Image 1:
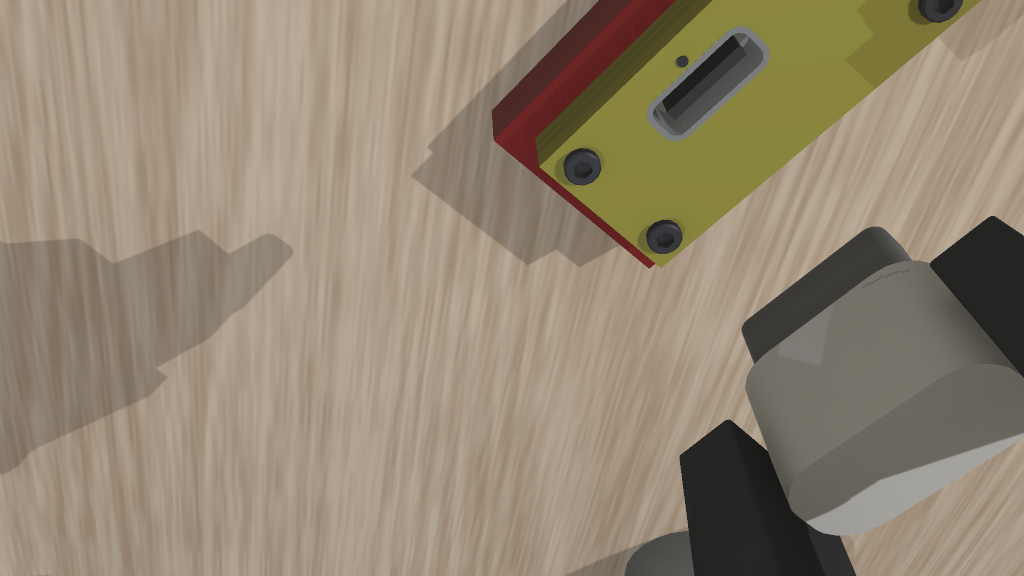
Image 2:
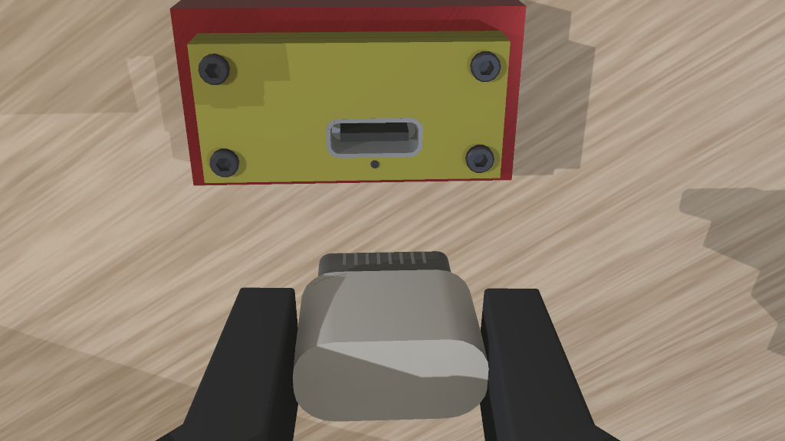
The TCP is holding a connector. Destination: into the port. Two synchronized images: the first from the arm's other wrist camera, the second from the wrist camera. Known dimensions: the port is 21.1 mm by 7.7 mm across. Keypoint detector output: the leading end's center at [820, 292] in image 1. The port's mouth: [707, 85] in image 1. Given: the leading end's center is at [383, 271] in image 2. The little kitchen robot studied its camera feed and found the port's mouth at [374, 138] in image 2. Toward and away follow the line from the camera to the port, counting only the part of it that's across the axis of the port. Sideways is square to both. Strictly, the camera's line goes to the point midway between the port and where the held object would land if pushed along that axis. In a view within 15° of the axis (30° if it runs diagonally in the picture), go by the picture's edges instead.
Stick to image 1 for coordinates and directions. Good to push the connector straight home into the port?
Yes. It's lined up and straight, so guide it straight in.
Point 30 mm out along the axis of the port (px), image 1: [750, 165]
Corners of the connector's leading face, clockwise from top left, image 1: [734, 327], [875, 219], [910, 254], [770, 358]
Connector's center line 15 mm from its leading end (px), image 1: [864, 372]
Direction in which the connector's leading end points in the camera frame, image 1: [-0.04, -0.57, 0.82]
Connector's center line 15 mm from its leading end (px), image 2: [387, 325]
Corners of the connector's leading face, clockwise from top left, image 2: [318, 252], [448, 250], [446, 288], [320, 291]
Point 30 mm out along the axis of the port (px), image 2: [378, 188]
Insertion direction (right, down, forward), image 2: [-0.05, -0.45, 0.89]
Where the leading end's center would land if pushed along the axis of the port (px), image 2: [374, 138]
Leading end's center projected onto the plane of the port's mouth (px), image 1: [707, 85]
